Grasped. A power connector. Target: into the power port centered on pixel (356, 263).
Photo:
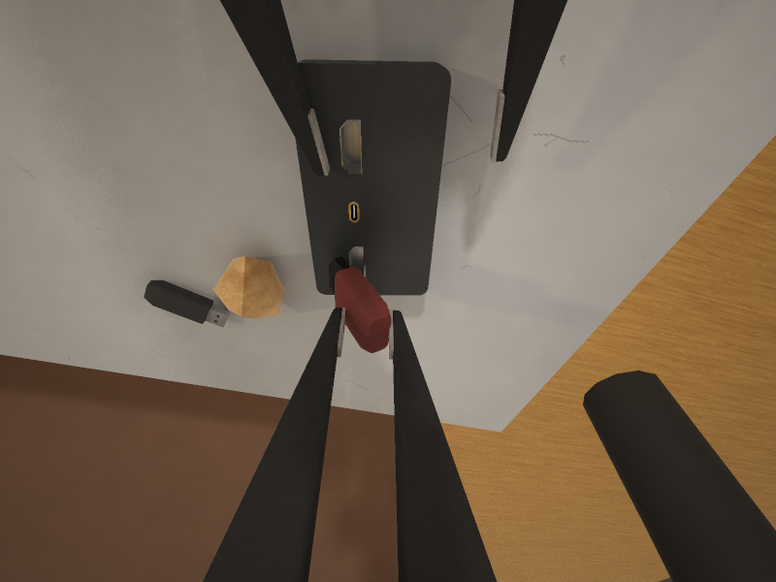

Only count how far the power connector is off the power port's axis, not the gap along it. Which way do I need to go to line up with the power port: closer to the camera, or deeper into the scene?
Closer to the camera.

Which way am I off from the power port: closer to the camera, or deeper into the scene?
Deeper into the scene.

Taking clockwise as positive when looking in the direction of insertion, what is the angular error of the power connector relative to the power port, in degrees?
3°

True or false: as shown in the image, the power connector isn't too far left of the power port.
False

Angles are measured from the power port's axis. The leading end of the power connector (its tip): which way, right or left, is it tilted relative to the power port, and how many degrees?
Left, 30°
